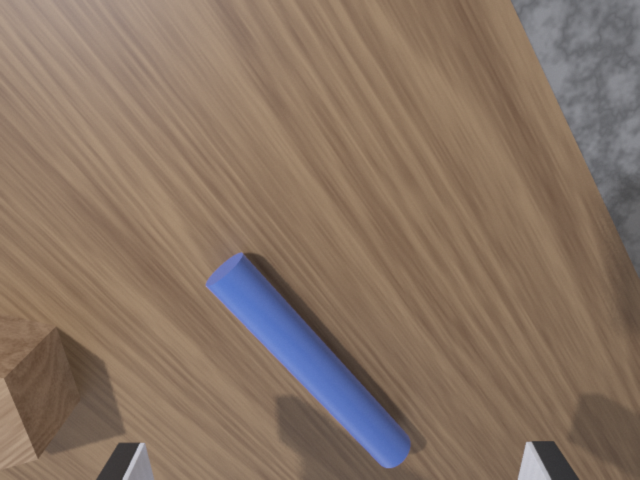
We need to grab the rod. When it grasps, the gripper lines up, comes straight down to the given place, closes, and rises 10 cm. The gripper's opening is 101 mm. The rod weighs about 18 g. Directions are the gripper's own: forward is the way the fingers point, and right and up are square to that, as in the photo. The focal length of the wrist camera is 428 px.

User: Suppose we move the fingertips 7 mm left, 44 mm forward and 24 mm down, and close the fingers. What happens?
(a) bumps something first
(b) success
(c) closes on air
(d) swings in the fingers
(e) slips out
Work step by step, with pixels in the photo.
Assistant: Open fingertips: [188, 414] and [444, 412]
Their height above the table: 7 mm
Way in: clear.
The fingers overlap it by 9 mm from their tips.
Width at the pads: 28 mm
Once gripped, the pads press on it head-on.
Weight: about 18 g
Center of mass: [317, 367], 29 mm horizontally from the middle of where it's gripped
The pads can hold that.
Answer: b
